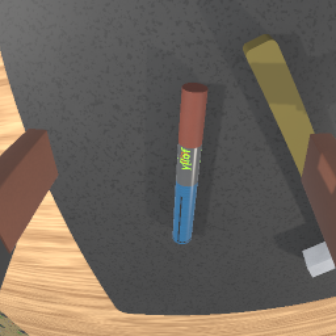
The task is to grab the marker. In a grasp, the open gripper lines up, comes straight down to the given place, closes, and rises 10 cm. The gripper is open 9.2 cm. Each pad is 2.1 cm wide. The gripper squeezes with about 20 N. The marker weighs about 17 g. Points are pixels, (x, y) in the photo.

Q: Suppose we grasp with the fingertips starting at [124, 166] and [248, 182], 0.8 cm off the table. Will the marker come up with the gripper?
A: Yes.
